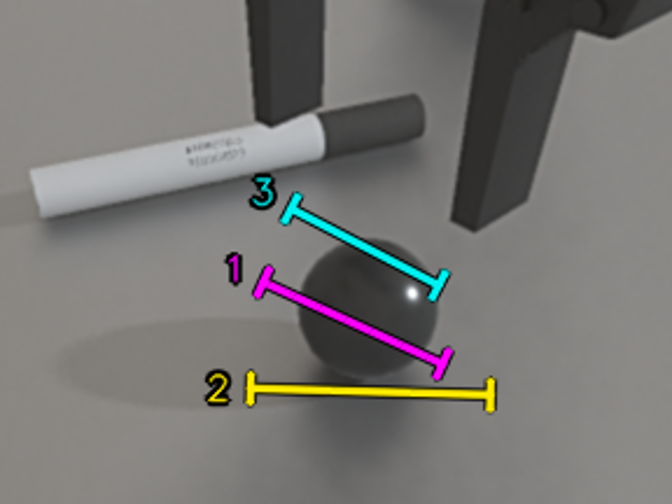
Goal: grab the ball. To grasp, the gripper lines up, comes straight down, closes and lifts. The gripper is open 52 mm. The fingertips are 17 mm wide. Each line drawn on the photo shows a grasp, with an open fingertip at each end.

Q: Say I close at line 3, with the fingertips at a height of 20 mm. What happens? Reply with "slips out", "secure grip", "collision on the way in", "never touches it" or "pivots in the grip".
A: collision on the way in
